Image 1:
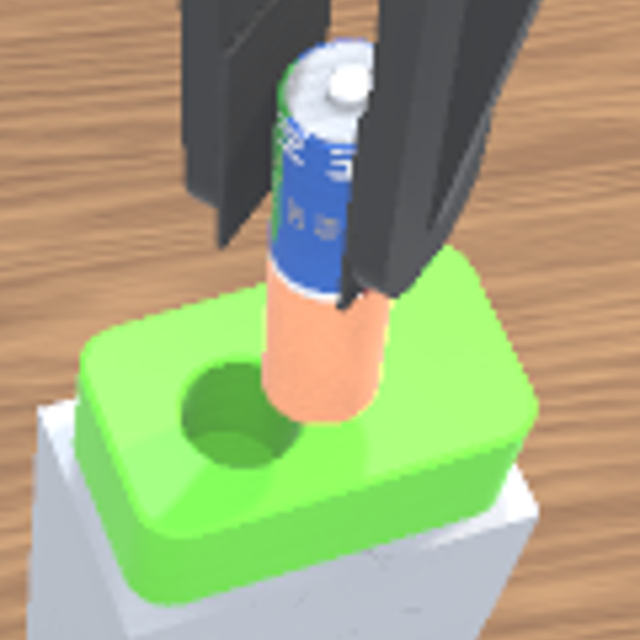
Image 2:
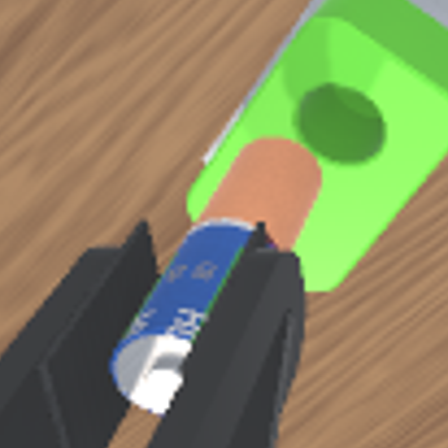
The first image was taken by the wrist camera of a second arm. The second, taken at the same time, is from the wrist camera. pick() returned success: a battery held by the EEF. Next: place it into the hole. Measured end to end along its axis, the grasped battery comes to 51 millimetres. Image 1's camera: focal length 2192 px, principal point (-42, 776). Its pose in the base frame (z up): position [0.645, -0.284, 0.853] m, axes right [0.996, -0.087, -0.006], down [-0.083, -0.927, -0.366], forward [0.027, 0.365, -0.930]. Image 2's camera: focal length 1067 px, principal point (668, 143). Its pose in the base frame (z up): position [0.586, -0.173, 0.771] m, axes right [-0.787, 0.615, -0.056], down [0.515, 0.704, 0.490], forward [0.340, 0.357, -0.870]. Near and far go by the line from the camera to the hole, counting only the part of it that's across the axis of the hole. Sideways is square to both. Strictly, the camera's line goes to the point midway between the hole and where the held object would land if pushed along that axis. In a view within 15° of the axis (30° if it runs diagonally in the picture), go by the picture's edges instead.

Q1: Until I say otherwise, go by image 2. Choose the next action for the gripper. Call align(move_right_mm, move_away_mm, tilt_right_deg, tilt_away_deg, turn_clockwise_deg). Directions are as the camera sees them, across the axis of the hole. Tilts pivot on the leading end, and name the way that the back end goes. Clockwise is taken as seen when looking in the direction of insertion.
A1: align(3.7, -7.7, -4, 4, 0)
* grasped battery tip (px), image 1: (320, 377)
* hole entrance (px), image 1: (241, 411)
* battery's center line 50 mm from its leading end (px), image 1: (349, 91)
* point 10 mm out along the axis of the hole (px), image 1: (250, 368)
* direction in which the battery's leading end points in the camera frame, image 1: [0.09, 0.41, 0.91]
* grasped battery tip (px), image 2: (279, 173)
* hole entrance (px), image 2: (339, 126)
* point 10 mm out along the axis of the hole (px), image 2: (320, 155)
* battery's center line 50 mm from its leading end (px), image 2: (169, 376)
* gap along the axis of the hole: 9.5 mm
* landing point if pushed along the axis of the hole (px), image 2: (300, 144)
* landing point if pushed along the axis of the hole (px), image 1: (309, 418)

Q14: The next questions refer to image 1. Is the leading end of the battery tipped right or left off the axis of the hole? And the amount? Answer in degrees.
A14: right, 5 degrees

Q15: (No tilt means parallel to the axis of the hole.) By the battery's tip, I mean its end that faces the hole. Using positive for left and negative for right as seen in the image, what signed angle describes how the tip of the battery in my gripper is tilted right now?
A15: -5°
